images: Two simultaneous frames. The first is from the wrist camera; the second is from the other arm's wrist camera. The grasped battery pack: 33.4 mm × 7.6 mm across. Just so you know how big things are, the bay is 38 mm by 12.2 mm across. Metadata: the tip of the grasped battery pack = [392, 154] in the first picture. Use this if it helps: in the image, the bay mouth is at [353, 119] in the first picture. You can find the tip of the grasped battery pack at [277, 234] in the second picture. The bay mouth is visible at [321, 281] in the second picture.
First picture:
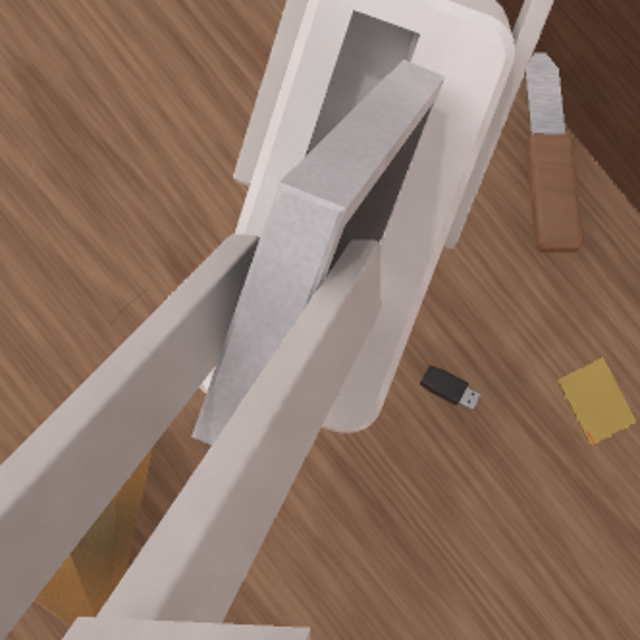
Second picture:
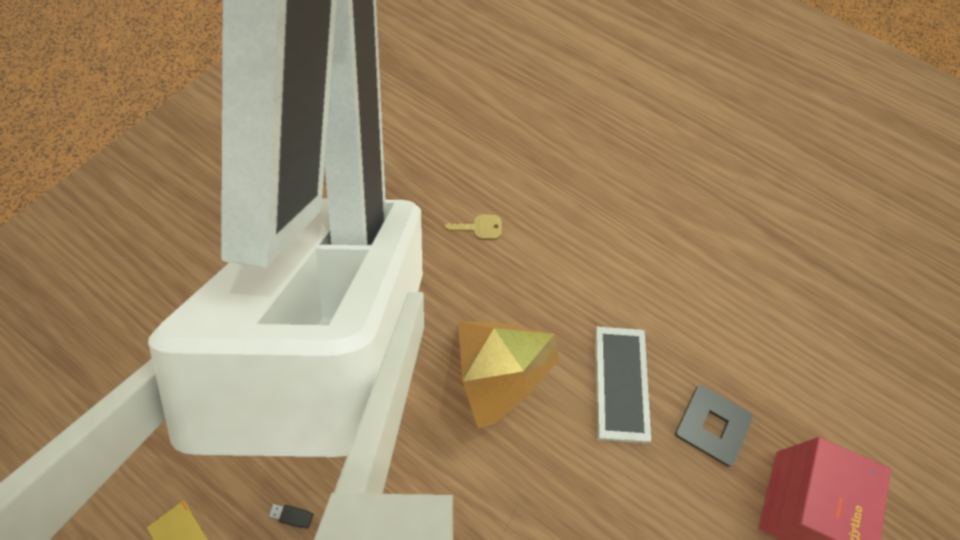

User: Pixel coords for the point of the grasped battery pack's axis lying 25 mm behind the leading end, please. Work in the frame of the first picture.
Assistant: [362, 195]

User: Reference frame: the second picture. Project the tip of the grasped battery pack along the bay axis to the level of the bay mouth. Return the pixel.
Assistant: [283, 278]

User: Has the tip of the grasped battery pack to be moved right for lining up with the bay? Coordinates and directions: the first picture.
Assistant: no

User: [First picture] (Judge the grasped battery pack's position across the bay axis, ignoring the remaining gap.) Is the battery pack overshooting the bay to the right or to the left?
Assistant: right

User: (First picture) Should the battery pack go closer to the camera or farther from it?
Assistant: Closer

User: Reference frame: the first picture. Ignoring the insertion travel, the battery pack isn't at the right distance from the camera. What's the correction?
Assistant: Bring it closer to the camera.

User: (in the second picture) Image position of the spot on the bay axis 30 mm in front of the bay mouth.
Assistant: [306, 125]

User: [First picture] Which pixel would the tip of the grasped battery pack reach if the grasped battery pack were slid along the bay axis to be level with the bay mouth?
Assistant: [393, 138]

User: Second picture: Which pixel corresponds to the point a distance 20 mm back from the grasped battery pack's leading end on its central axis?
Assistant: [282, 130]

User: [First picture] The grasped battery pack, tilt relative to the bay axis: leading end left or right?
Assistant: right

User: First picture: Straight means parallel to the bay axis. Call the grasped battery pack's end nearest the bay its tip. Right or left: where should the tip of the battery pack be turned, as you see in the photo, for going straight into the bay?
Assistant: left

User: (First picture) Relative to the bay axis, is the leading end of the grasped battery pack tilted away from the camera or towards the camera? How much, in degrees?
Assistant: away, 2°

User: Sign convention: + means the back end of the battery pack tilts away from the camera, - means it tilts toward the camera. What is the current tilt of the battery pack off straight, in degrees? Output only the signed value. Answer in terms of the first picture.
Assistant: -2

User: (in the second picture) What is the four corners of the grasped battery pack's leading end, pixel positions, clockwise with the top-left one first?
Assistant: [225, 261], [287, 208], [317, 213], [264, 268]

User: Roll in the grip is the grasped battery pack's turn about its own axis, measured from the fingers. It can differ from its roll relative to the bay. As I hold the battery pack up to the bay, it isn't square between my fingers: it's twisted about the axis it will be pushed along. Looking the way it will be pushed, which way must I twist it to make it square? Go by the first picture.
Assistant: Counterclockwise

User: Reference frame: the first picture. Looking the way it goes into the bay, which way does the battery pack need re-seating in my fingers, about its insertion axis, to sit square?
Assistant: Counterclockwise

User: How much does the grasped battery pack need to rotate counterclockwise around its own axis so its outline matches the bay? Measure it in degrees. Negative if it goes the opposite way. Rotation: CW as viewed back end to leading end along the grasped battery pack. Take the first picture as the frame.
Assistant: 1
